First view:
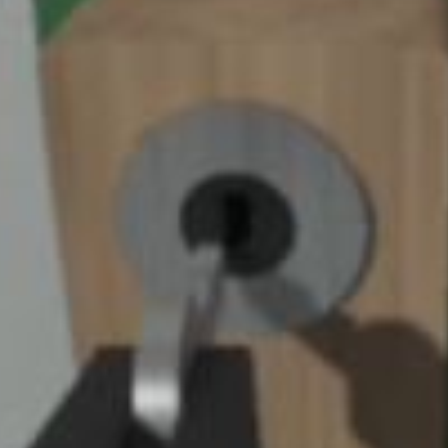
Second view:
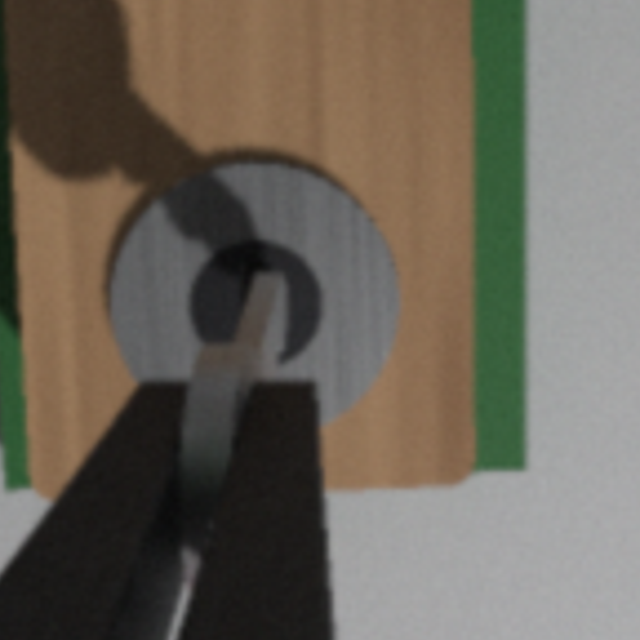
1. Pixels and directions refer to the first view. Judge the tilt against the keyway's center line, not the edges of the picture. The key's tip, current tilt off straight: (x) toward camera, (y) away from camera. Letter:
y
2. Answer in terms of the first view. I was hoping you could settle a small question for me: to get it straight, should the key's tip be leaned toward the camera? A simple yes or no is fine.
Yes
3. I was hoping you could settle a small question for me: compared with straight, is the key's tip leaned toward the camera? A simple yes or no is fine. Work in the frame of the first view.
No
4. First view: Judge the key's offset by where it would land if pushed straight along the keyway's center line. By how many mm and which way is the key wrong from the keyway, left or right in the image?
1.4 mm left
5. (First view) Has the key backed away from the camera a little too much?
Yes
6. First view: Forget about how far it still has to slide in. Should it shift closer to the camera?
Yes
